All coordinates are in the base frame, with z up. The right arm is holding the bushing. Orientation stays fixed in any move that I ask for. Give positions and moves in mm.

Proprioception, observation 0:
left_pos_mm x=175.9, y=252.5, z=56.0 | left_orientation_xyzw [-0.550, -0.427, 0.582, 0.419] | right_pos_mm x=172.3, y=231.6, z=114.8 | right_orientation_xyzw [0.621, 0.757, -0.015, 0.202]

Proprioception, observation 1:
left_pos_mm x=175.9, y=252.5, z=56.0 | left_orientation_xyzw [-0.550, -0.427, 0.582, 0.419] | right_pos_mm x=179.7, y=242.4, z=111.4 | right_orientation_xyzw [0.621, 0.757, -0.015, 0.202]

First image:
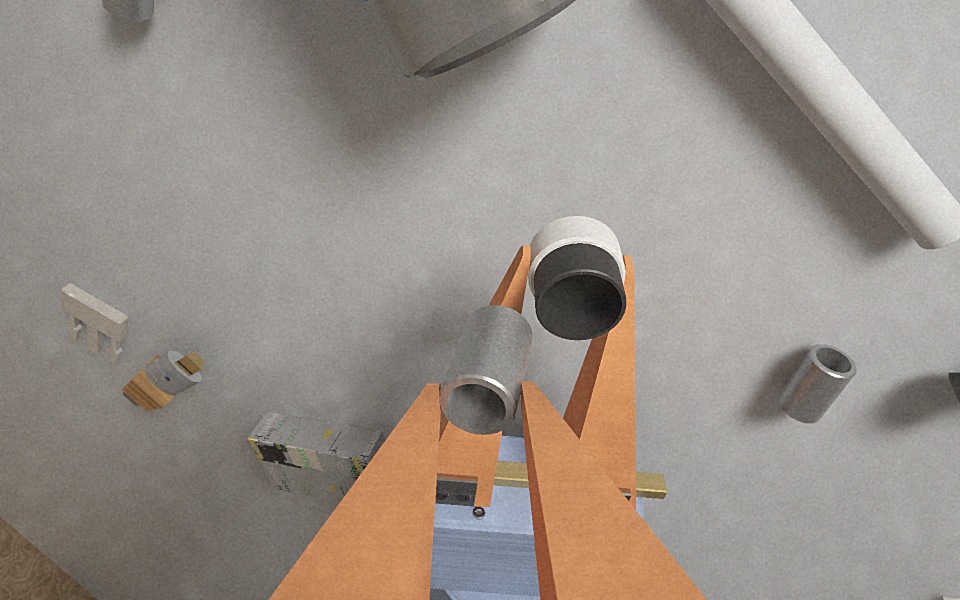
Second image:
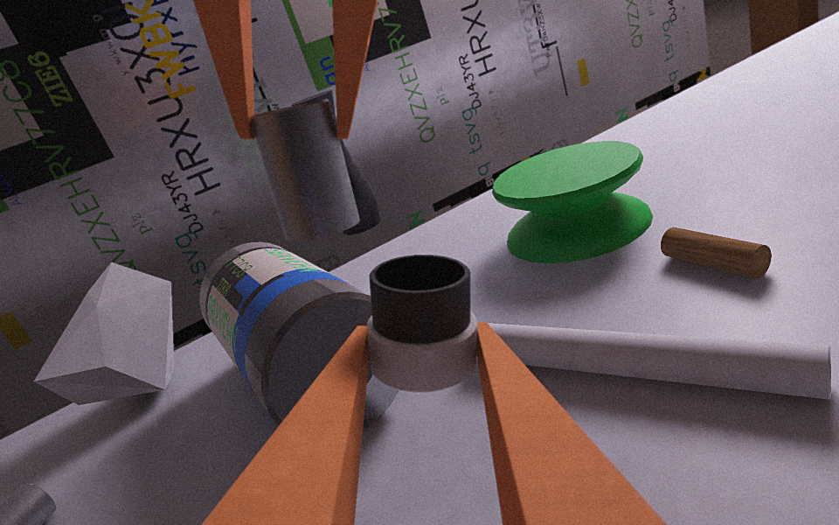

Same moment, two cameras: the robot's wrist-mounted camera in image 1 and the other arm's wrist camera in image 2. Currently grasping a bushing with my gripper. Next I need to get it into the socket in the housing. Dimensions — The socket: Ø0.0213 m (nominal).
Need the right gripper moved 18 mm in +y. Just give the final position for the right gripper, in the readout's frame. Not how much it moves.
x=179.7, y=260.4, z=111.4
